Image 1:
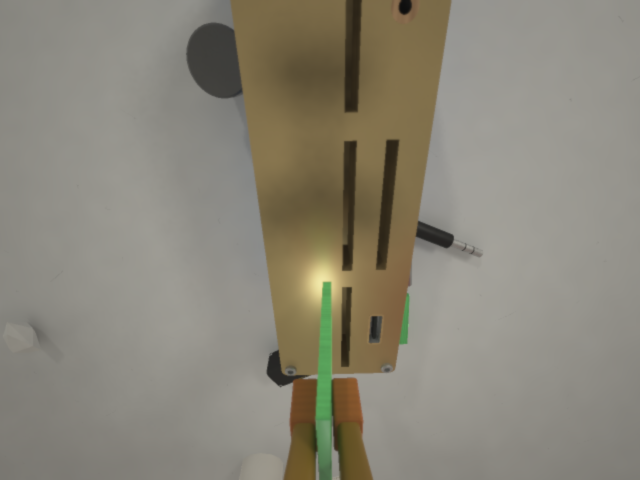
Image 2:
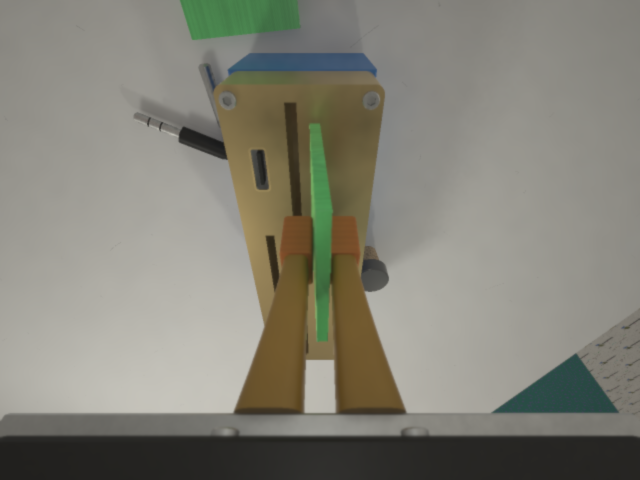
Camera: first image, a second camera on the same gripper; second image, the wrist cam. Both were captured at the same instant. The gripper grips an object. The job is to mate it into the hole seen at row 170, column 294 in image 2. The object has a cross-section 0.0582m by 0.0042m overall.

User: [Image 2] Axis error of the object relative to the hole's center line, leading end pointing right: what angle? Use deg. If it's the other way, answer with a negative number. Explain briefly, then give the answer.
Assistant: Leading end at (315, 186)
50 mm back along its center line: (320, 260)
If it were straight, that would be at (313, 261)
The difference has a component of 7.1 px right
At about 2.95 px/mm, that's 7.1 / 2.95 = 2.4 mm
Its rear end leans asin(2.4 / 50) = 3° that way, so its leading end points left
Answer: -3

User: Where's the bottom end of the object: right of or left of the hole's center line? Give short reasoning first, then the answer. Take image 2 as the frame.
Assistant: Leading end at (315, 186), hole at (294, 170)
Gap along the axis ≈ 3.3 mm
Pushed straight in, it lands at (315, 183)
Its miss has a component of 22.2 px right
Scale that way ≈ 2.12 px/mm
Offset = 22.2 / 2.12 = 10.5 mm
Answer: Right

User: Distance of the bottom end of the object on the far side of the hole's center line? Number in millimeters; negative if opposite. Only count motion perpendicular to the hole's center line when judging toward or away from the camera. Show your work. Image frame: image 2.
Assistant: Image 2: leading end at (315, 186), hole at (294, 170)
Image 1: leading end at (327, 326), hole at (345, 330)
Let g be the gap along the axis, d the offset away from image 2's camera, and s the offset to the right in image 2
s ≈ 10.5 mm
In image 2 it looks 5.7 mm out along the axis: 0.45 g + 0.89 d - 0.08 s = 5.7
In image 1 it looks -2.9 mm out along the axis: 0.73 g - 0.67 d - 0.14 s = -2.9
Solving: g = 3.3 mm, d = 5.7 mm
Answer: 5.7

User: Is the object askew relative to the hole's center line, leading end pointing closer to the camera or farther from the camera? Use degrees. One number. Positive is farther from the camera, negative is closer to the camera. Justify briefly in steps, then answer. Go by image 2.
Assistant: Leading end at (315, 186)
50 mm back along its center line: (320, 260)
If it were straight, that would be at (313, 261)
The difference has a component of 0.6 px closer to the camera
At about 2.14 px/mm, that's 0.6 / 2.14 = 0.3 mm
Its rear end leans asin(0.3 / 50) = 0° that way
Answer: 0

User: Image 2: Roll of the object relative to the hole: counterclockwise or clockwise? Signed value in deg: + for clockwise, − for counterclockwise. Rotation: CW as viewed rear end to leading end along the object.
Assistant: 0
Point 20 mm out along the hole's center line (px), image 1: (349, 362)
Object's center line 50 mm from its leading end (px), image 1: (325, 429)
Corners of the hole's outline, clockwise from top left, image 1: (341, 287), (351, 286), (349, 366), (340, 366)
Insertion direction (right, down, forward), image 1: [-0.01, -0.48, 0.88]
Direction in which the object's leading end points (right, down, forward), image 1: [0.04, -0.48, 0.88]
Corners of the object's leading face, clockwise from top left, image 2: (309, 123), (319, 123), (319, 234), (312, 235)
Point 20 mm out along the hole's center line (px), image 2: (291, 192)
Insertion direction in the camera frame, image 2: [0.00, -0.64, 0.77]
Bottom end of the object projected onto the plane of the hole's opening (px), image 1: (327, 321)

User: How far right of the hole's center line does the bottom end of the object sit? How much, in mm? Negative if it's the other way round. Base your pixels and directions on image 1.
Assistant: -9.3
